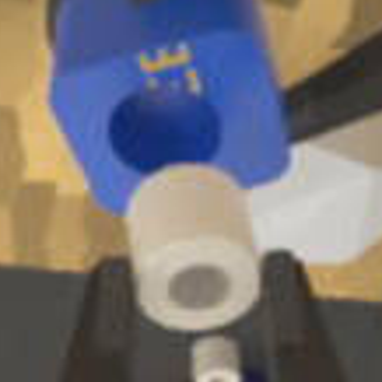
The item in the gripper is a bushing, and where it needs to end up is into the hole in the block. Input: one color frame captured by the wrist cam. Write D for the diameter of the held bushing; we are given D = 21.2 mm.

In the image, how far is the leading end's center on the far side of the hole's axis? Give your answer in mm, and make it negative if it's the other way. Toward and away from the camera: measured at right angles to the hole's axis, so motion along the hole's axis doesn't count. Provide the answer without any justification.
4.3
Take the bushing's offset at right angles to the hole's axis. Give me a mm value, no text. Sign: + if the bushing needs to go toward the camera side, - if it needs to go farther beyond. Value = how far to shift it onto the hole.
4.3
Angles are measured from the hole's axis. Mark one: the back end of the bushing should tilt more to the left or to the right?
left
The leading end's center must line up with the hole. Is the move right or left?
Left
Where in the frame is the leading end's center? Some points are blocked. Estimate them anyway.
(187, 212)
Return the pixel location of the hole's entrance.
(165, 133)
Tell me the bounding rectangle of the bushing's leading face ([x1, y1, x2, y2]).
[128, 164, 245, 256]
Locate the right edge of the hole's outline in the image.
(223, 133)
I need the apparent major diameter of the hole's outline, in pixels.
116
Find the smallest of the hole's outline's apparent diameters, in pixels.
94
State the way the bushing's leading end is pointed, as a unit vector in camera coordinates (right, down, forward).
[-0.15, -0.73, 0.67]
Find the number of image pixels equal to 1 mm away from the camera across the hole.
4.4
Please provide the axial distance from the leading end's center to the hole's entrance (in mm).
17.1
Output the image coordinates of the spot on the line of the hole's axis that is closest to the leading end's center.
(166, 194)
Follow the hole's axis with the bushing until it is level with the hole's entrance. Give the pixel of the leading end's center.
(185, 152)
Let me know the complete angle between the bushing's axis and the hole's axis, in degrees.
5
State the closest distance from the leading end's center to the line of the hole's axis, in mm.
5.7
